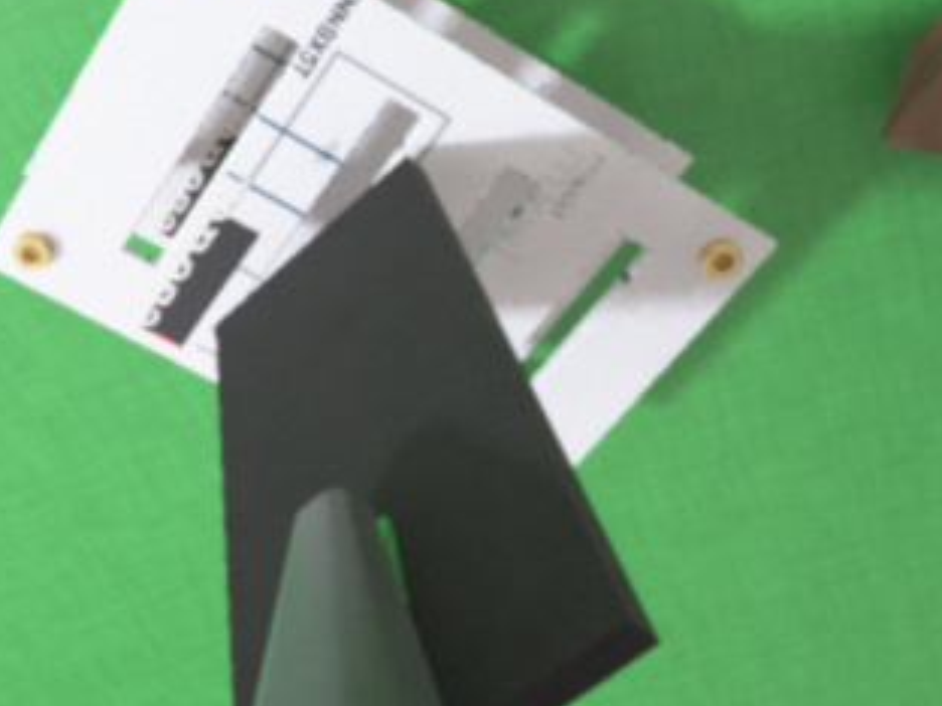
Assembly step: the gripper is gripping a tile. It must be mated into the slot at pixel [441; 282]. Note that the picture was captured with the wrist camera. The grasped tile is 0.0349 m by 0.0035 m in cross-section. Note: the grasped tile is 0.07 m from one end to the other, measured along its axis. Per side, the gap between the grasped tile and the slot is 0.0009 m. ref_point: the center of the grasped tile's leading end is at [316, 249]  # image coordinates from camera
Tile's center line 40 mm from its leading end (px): [367, 461]
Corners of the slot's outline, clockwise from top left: [507, 167], [540, 187], [381, 386], [349, 370]
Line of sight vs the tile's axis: 31°
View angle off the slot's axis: 32°
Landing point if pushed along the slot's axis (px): [315, 241]
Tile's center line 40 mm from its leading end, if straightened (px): [338, 454]
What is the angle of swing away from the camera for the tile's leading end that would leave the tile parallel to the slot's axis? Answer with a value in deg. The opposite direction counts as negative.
2
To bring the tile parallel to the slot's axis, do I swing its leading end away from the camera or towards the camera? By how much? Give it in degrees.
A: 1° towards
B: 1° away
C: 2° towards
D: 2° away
D
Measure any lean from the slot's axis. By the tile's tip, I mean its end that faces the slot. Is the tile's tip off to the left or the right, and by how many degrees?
The left, 3°
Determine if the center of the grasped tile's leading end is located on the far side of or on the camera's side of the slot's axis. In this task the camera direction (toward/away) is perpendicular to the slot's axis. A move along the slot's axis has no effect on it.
Camera's side
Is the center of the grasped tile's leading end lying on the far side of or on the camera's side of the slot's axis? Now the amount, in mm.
Camera's side, 10 mm
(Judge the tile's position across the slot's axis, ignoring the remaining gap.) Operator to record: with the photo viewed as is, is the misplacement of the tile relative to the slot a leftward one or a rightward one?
Leftward
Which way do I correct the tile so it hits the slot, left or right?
right
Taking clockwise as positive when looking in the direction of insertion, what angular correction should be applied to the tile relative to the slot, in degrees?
-14°
